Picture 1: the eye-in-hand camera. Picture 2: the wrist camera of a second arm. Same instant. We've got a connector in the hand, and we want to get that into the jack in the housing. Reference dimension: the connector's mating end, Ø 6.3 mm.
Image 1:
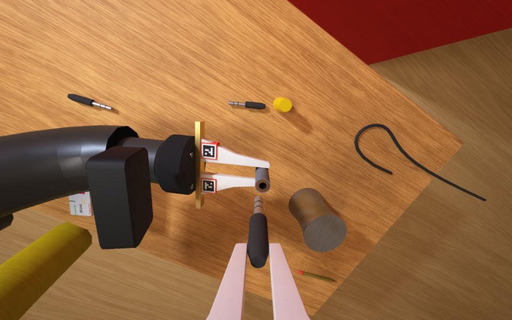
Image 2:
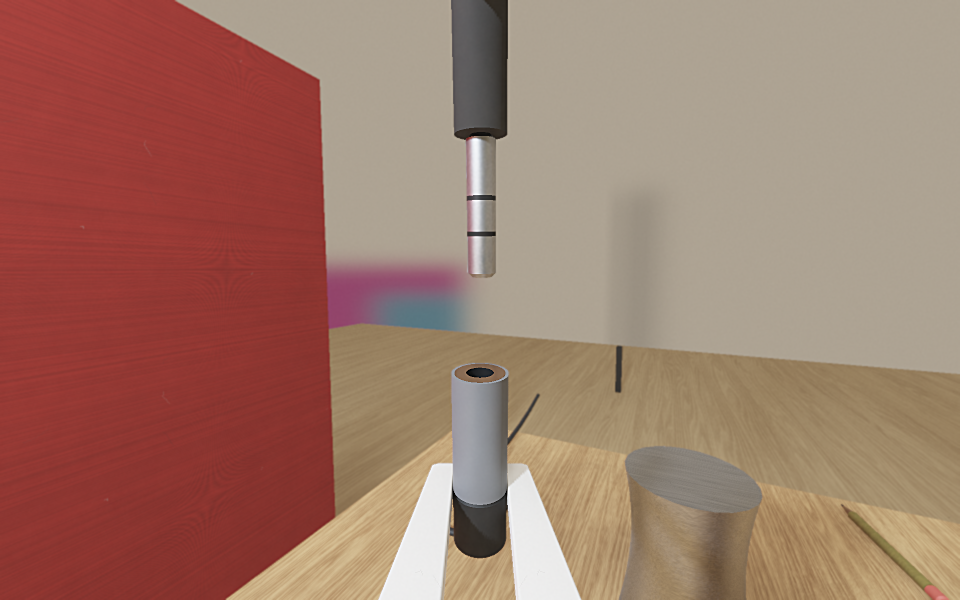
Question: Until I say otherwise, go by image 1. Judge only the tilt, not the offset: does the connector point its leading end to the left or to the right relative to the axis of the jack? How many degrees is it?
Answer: 0°
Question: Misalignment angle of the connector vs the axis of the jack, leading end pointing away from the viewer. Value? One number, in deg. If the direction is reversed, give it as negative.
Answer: 1
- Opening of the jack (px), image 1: [262, 185]
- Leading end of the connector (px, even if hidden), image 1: [258, 198]
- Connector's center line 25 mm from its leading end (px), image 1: [258, 216]
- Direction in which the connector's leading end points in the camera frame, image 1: [0.02, -0.28, 0.96]
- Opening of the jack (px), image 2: [479, 372]
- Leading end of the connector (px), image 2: [481, 276]
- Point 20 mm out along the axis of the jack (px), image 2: [479, 292]
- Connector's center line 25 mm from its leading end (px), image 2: [480, 159]
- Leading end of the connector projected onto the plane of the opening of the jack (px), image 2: [481, 378]
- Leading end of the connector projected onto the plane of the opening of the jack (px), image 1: [258, 185]
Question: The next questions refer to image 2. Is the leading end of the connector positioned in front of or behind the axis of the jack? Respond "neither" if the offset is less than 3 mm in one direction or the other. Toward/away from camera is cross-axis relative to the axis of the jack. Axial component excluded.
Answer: In front
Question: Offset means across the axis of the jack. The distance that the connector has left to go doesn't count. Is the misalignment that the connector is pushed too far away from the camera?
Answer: No
